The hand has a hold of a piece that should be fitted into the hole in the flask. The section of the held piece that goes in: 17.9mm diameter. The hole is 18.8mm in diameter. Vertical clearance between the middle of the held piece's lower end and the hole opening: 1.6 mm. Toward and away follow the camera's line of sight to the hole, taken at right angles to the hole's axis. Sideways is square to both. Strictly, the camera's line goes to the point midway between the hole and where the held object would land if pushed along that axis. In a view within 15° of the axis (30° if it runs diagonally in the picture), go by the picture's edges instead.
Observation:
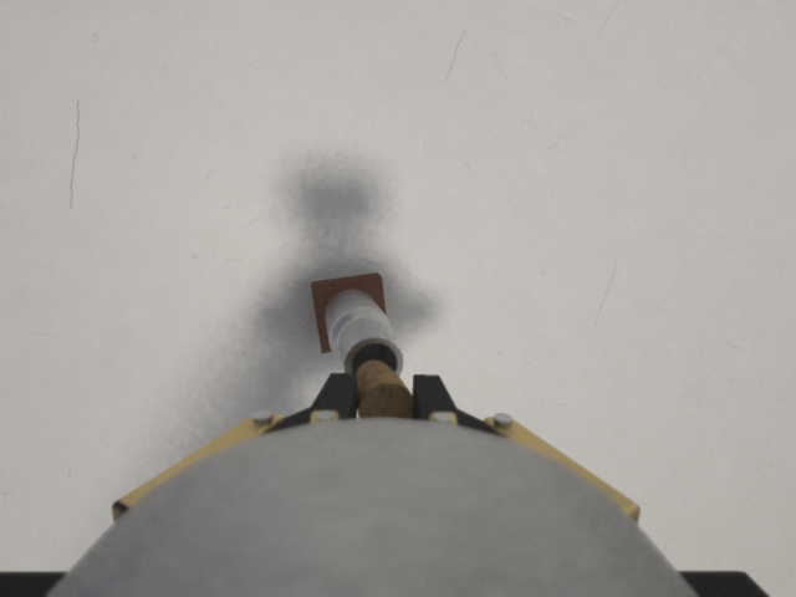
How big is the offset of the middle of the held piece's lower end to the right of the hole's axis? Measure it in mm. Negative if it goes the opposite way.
-2.3
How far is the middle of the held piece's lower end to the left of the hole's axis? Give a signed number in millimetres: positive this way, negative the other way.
2.3
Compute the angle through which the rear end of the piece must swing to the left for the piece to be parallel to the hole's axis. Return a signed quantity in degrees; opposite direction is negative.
0
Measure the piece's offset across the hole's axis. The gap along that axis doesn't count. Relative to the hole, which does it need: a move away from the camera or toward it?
toward
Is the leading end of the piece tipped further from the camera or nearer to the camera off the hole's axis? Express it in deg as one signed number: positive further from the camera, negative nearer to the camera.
-1
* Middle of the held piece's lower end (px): (372, 375)
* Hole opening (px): (374, 365)
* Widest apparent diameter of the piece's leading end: 34 px
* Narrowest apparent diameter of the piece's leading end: 30 px
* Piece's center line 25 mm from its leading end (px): (386, 408)
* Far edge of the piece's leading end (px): (378, 389)
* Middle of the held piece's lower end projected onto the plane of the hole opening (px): (372, 374)
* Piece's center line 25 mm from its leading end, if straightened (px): (386, 407)
